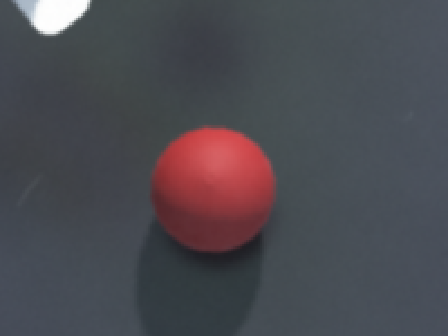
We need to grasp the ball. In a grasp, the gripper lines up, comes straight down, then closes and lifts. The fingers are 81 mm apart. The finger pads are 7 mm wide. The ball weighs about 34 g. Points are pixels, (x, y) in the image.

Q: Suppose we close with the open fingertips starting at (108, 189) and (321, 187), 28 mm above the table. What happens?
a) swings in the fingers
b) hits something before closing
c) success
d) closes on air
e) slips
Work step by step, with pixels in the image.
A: Way in: clear.
The fingers overlap it by 19 mm from their tips.
Width at the pads: 45 mm
Once gripped, the pads press on it about 10° from head-on.
Weight: about 34 g
Center of mass: (212, 189), 1 mm horizontally from the middle of where it's gripped
The pads can hold that.
Answer: c
